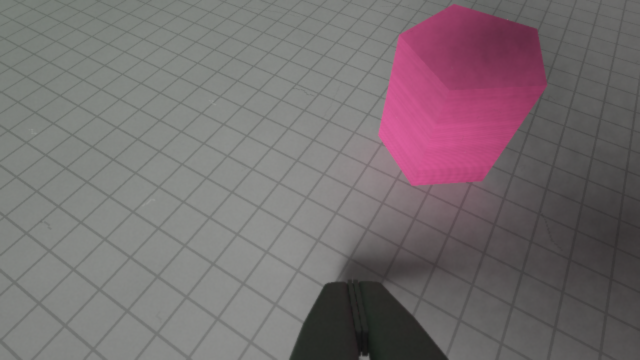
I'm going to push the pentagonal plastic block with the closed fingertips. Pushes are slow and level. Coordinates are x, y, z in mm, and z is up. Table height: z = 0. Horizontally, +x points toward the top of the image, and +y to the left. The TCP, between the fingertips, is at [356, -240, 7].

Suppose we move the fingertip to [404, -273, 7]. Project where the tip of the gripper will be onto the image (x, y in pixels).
[437, 156]

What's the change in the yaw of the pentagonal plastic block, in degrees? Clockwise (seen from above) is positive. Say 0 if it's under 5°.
0
